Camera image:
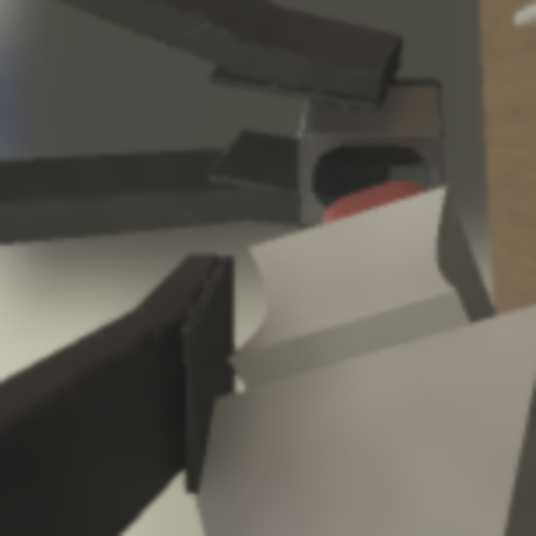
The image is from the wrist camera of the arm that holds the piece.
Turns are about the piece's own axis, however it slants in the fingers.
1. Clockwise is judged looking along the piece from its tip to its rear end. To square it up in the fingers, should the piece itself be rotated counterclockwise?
Yes
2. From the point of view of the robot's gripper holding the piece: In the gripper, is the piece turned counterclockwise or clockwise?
Counterclockwise
